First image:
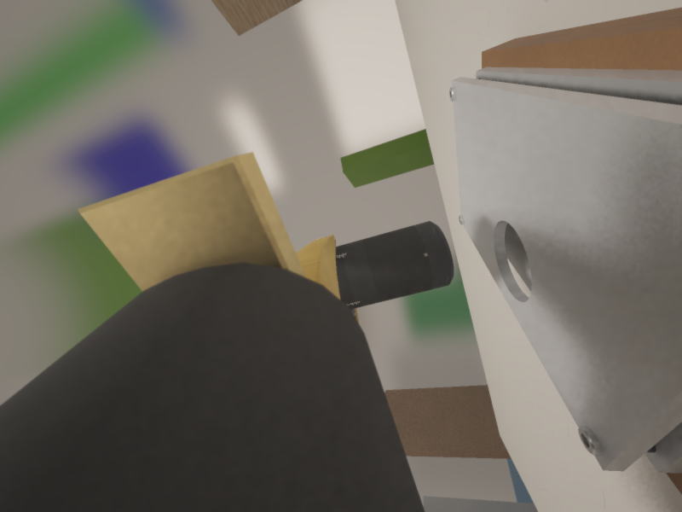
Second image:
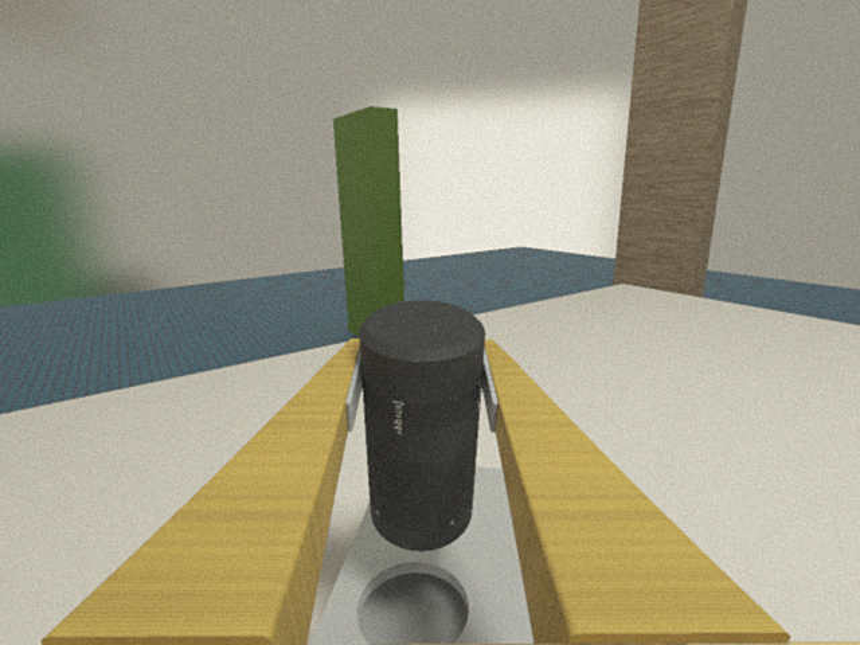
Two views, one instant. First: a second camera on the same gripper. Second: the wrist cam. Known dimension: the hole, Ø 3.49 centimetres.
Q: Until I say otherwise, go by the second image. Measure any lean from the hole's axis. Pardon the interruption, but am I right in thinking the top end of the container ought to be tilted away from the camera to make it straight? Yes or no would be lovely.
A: Yes
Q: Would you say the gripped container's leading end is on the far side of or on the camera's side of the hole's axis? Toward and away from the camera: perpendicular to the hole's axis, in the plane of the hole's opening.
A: Far side
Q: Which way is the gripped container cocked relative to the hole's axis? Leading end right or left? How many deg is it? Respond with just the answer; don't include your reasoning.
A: Left, 1.3°
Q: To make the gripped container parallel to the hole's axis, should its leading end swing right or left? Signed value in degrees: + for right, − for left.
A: 1.3
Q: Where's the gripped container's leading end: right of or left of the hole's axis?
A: Right
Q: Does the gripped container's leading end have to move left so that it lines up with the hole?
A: Yes
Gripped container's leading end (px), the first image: (441,252)
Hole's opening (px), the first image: (509,260)
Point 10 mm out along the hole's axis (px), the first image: (483,265)
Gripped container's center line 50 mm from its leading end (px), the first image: (343,277)
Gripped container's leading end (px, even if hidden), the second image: (421,510)
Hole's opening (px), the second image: (412,605)
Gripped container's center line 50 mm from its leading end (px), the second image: (422,381)
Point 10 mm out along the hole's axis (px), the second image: (411,579)
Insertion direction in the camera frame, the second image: [0.02, 0.96, 0.28]
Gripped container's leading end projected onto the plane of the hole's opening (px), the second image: (423,572)
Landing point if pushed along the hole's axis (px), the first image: (497,240)
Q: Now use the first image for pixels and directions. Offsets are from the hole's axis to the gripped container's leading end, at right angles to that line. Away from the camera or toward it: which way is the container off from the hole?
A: away
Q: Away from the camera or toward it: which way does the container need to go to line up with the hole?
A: toward
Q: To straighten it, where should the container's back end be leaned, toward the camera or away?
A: It should be leaned away from the camera.
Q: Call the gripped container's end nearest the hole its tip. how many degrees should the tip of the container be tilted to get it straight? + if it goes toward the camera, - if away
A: +9.2°
